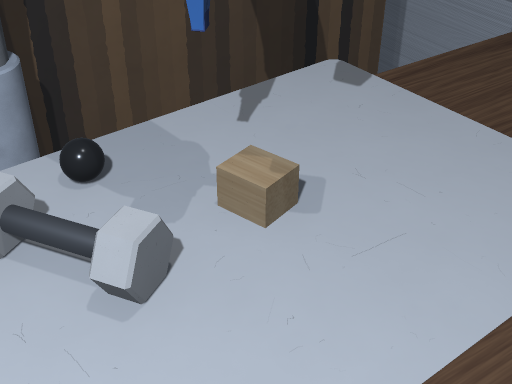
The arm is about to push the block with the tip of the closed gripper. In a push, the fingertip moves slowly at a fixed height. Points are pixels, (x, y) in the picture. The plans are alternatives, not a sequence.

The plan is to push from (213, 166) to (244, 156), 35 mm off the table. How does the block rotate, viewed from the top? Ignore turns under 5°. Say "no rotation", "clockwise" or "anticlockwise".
clockwise

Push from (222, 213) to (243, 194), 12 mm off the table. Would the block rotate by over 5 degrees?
Yes.

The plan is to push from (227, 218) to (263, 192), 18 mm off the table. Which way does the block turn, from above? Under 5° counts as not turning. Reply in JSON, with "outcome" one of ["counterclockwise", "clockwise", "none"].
{"outcome": "counterclockwise"}
